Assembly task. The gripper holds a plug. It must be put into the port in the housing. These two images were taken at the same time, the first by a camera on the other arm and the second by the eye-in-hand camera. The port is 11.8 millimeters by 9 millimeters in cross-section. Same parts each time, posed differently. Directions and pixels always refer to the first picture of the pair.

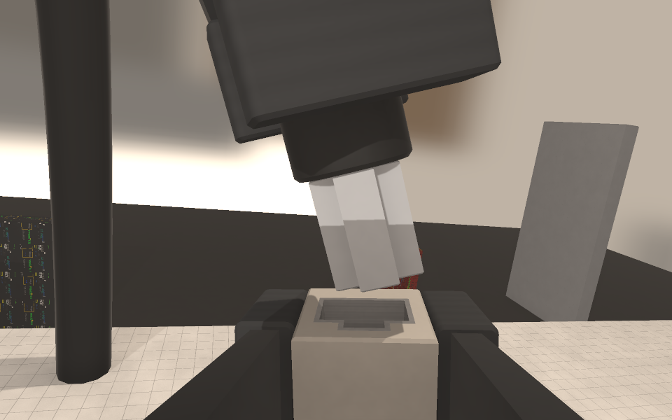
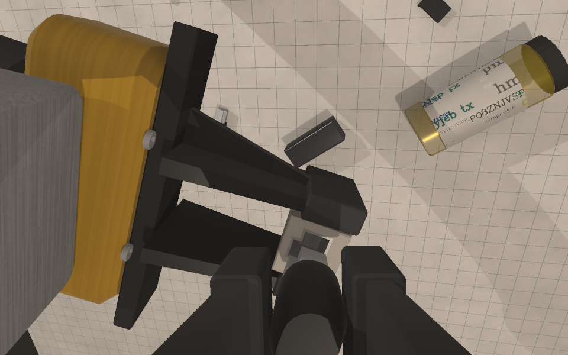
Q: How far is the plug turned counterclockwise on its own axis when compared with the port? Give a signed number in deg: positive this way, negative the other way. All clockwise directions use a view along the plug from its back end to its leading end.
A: 0

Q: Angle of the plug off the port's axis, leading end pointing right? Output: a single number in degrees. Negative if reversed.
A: +13

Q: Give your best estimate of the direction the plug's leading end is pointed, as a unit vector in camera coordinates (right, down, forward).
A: [0.24, 0.96, 0.15]

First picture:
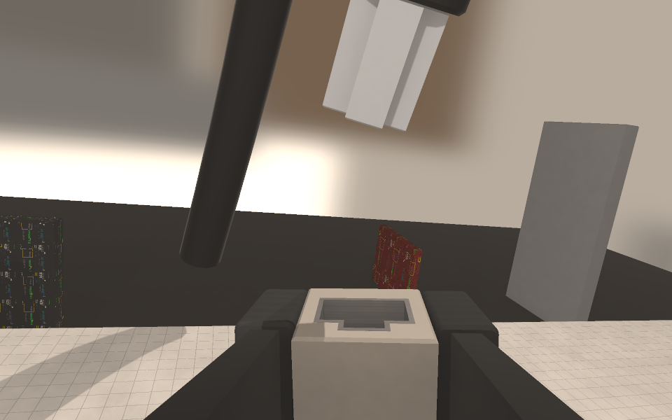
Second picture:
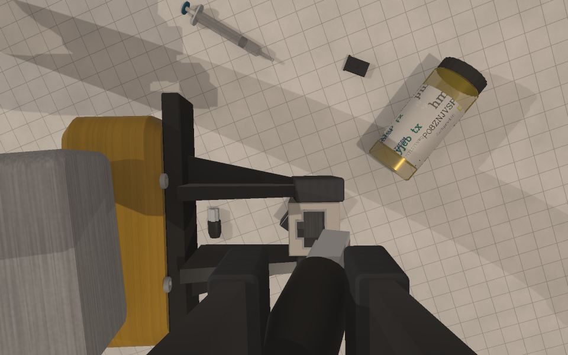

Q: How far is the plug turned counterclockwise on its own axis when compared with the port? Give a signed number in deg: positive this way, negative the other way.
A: 0

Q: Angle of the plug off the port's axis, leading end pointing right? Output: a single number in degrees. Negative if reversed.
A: -18

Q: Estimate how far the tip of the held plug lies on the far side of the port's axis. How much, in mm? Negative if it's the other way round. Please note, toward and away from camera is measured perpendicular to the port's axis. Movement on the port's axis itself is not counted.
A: +5

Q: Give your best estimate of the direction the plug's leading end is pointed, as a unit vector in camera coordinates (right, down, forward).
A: [-0.27, 0.84, 0.48]
